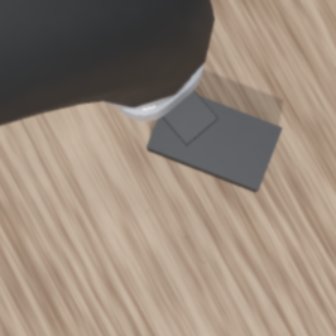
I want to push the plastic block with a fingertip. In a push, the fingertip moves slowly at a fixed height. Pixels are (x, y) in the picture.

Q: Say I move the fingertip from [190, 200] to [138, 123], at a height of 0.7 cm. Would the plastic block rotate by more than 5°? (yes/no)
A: yes
